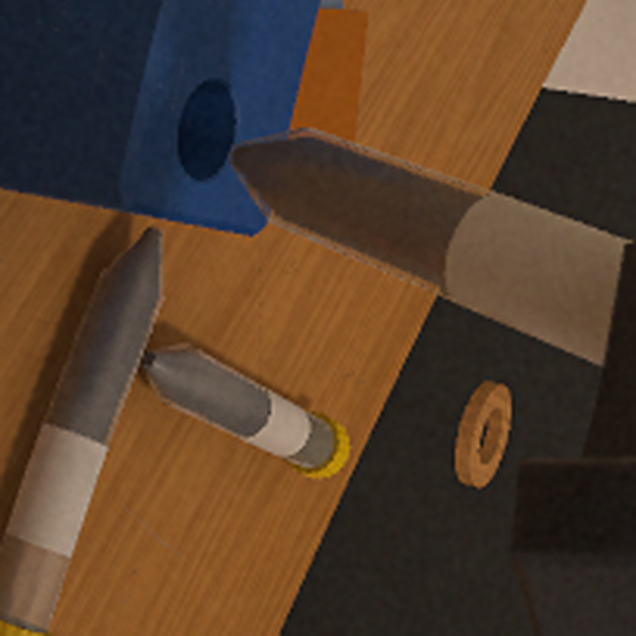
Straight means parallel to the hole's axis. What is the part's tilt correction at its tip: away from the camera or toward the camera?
The tip needs 13° toward the camera.
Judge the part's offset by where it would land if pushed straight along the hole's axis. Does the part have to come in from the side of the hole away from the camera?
No
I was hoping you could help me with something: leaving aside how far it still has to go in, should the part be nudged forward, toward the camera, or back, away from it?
back
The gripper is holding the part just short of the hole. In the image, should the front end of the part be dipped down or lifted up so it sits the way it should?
down
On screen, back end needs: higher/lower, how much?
Higher, 8°
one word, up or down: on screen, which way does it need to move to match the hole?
up
